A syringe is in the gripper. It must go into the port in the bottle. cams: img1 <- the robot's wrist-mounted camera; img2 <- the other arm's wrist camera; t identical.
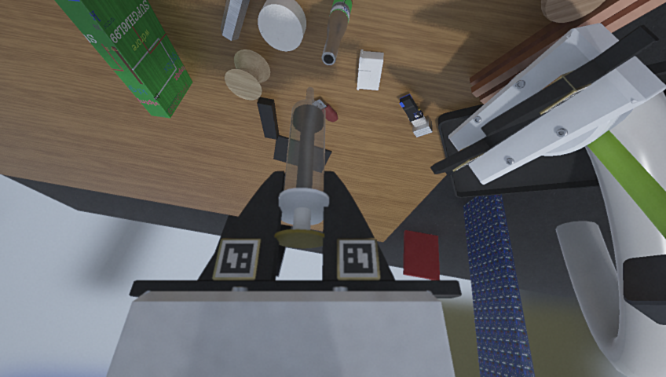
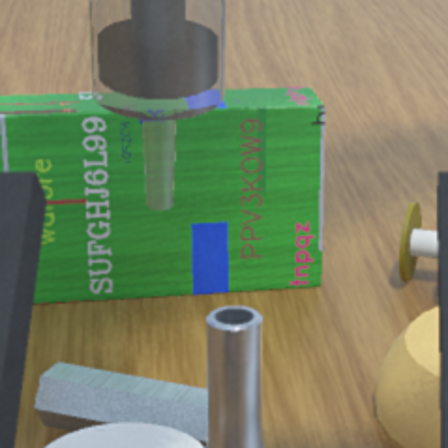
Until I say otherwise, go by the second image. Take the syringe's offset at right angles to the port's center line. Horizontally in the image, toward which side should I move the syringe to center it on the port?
The right.

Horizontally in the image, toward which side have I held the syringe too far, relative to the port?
The left.

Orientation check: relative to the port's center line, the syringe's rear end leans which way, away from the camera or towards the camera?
towards

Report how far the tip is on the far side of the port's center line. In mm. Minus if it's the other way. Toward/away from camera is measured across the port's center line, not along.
7.8

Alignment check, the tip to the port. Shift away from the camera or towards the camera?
towards
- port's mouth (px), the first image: (328, 59)
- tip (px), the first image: (310, 89)
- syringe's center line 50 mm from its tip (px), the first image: (306, 152)
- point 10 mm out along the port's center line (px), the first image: (325, 69)
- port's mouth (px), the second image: (234, 316)
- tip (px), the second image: (159, 204)
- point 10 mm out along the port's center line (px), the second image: (234, 260)
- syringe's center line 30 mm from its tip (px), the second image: (158, 31)
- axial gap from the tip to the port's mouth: 16.9 mm
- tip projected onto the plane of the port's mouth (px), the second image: (162, 298)
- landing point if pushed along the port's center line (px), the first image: (315, 72)

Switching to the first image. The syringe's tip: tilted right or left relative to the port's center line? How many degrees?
left, 9 deg

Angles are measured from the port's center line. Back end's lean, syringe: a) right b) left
a

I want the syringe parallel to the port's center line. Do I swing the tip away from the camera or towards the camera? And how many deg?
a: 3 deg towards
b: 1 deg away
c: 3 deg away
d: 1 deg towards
a
